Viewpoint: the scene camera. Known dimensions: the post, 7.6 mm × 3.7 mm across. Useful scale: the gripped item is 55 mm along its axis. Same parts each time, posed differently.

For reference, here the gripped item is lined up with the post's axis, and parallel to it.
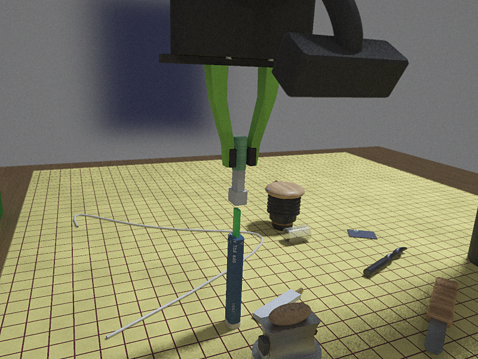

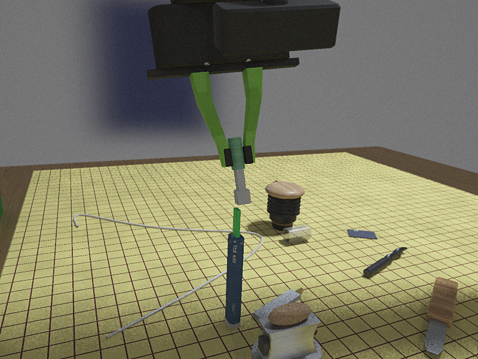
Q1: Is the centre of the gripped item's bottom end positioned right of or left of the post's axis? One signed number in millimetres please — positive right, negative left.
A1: 4.8
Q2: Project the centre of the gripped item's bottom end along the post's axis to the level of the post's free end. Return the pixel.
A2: [242, 208]

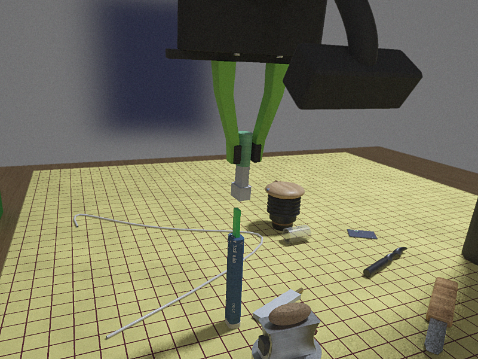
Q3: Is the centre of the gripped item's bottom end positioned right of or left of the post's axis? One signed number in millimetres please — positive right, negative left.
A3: 2.3
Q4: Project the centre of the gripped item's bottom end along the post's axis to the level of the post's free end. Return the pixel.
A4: [239, 208]

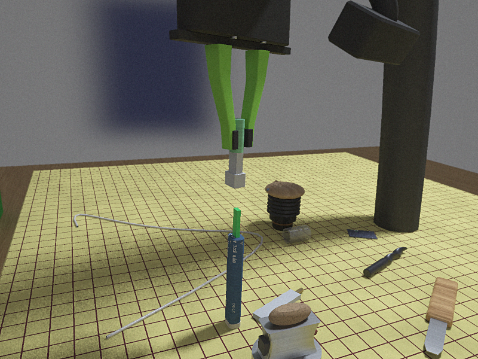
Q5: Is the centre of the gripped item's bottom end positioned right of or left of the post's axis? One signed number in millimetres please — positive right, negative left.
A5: -2.7
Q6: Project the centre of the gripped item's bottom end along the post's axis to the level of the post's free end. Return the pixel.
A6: [234, 206]

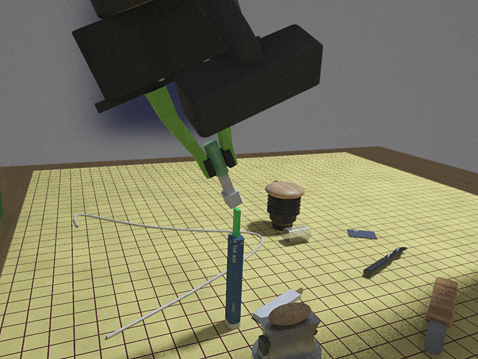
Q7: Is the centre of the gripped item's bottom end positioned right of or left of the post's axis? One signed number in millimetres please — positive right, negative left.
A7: -2.8
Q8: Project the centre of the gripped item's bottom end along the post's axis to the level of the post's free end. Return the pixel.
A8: [233, 210]

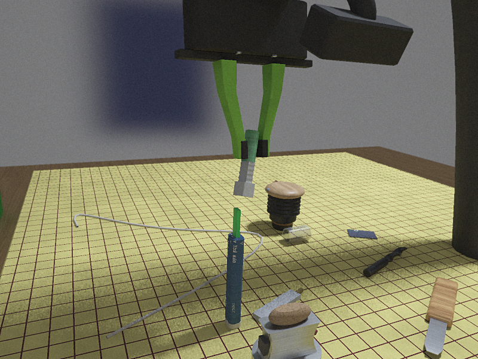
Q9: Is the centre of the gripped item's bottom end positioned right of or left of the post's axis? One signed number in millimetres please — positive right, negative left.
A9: 4.4
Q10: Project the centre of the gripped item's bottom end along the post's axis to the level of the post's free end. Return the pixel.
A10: [242, 208]
